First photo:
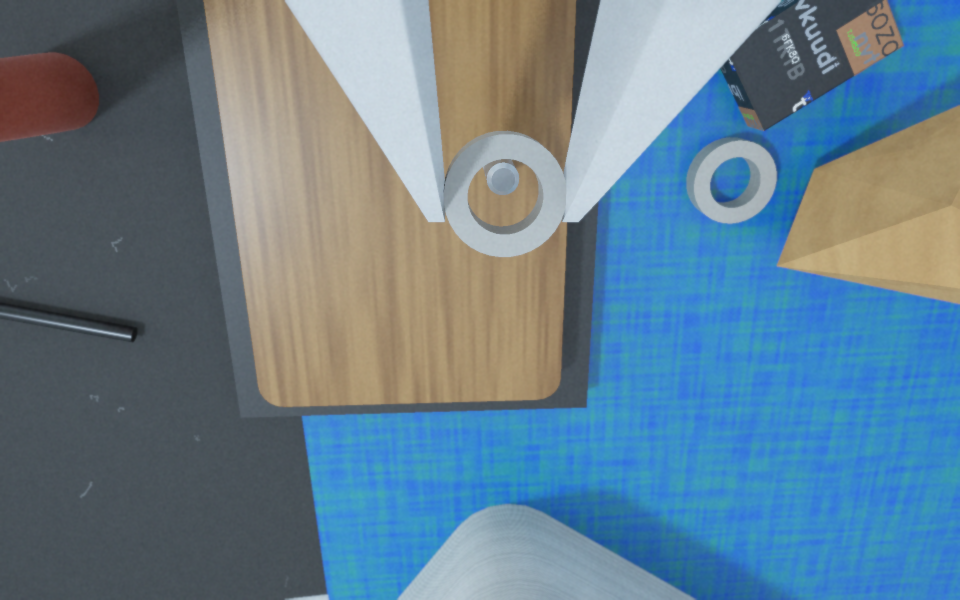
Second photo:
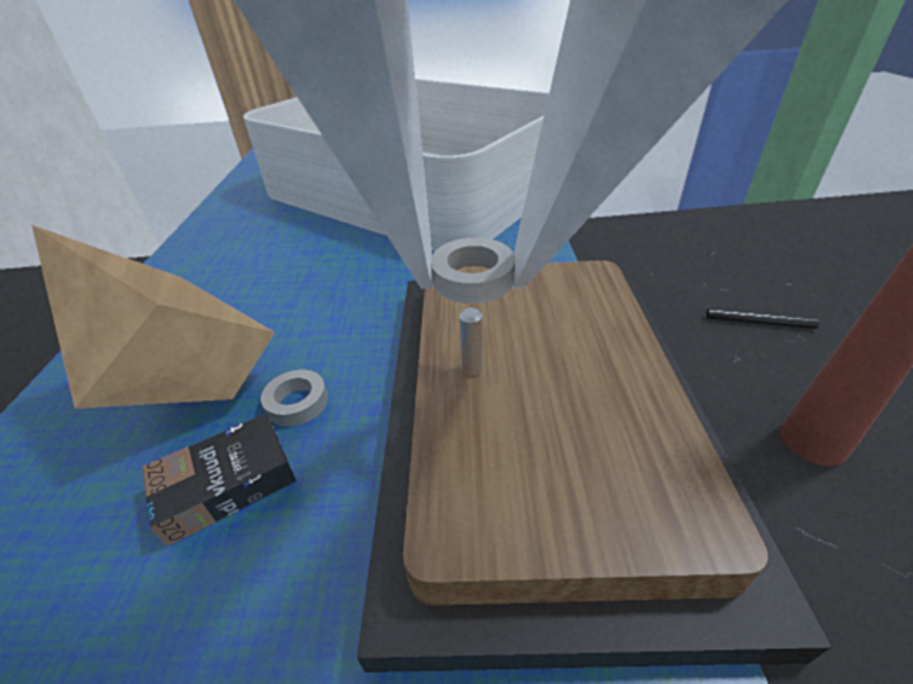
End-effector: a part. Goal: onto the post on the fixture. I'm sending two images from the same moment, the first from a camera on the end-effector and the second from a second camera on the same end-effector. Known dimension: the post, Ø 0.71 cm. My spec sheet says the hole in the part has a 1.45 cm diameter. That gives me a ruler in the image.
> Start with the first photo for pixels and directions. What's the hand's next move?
It's lined up and straight, so guide it straight on.
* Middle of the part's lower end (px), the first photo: [502, 190]
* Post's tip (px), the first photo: [503, 179]
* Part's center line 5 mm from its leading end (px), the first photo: [504, 195]
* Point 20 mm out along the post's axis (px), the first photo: [511, 200]
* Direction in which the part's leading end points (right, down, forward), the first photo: [-0.05, -0.33, 0.94]
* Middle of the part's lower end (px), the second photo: [473, 279]
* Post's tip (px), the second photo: [470, 312]
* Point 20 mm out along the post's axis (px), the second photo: [468, 255]
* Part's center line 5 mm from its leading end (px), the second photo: [472, 265]
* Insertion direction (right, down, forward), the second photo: [0.04, 0.76, 0.64]
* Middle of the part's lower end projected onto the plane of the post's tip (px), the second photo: [474, 313]
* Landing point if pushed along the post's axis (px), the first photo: [498, 178]
